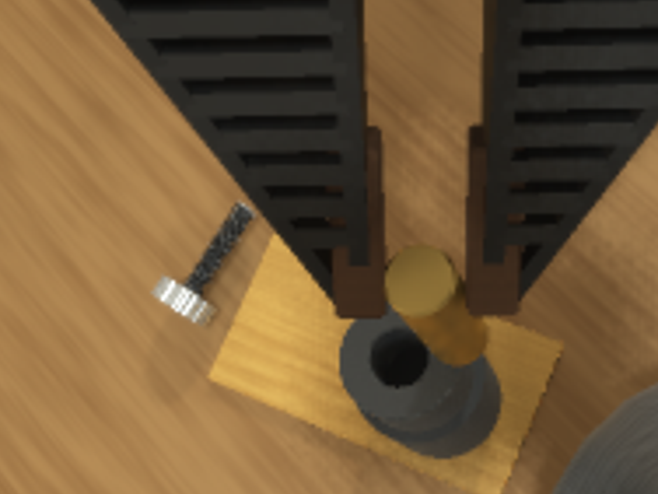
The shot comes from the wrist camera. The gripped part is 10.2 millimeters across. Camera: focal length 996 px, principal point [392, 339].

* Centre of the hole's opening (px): [398, 357]
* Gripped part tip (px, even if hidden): [458, 336]
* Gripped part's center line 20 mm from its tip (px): [437, 306]
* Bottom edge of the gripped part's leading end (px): [459, 363]
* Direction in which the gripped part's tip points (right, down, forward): [0.22, 0.22, 0.95]
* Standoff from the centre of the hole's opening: 4 mm
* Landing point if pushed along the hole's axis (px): [462, 341]
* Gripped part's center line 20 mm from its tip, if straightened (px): [438, 307]
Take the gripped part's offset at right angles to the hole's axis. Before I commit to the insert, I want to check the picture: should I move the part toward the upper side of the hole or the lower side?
Move it toward the lower side in the picture.
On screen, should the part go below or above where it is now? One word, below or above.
below
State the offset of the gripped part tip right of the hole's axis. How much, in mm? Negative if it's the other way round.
11
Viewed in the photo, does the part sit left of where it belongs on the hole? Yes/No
No
